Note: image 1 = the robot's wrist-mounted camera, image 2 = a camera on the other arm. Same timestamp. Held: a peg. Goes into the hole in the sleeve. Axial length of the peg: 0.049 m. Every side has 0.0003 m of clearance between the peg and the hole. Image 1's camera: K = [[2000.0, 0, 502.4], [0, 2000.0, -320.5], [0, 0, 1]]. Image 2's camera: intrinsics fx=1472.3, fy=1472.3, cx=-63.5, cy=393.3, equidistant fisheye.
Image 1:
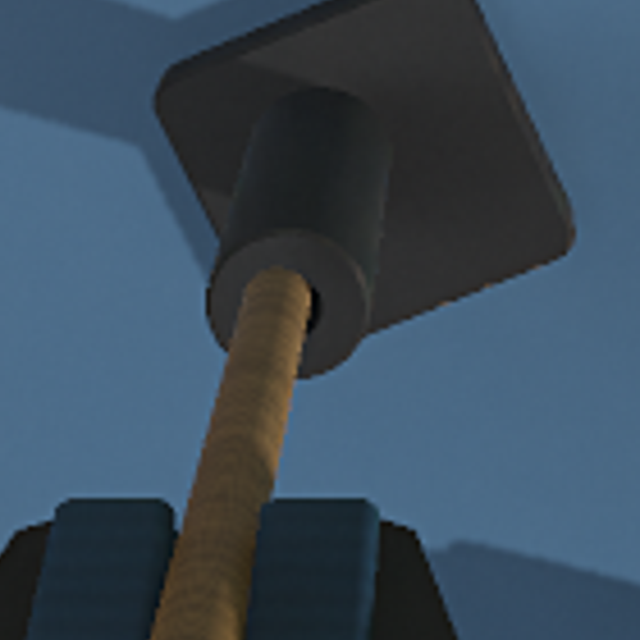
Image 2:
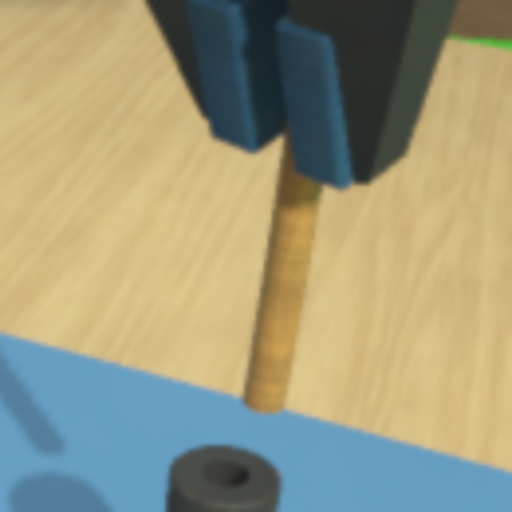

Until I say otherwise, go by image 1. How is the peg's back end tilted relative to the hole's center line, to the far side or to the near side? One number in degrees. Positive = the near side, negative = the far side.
3

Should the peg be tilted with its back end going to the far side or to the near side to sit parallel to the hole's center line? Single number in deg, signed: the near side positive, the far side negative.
-3

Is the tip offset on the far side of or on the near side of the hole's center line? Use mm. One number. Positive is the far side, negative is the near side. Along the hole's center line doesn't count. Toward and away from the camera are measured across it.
-4.4

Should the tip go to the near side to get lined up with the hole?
no

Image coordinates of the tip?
(277, 299)

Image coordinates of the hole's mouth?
(287, 307)

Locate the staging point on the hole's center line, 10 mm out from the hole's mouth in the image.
(272, 382)

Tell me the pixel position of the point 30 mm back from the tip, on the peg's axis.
(218, 549)

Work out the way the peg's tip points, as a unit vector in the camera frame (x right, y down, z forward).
[-0.01, -0.14, 0.99]

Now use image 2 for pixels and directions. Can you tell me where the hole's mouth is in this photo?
(225, 473)

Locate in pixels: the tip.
(263, 403)

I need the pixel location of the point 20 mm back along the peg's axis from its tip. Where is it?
(293, 226)

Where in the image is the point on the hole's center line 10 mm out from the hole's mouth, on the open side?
(236, 391)

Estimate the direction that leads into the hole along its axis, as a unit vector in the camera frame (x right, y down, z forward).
[0.00, 0.86, 0.50]

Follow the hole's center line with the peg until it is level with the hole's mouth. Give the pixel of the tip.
(255, 459)

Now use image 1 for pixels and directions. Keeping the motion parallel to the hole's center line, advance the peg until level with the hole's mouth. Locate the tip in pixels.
(287, 250)

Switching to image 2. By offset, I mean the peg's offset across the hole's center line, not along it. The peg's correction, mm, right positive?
-2.9 mm

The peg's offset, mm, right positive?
2.9 mm
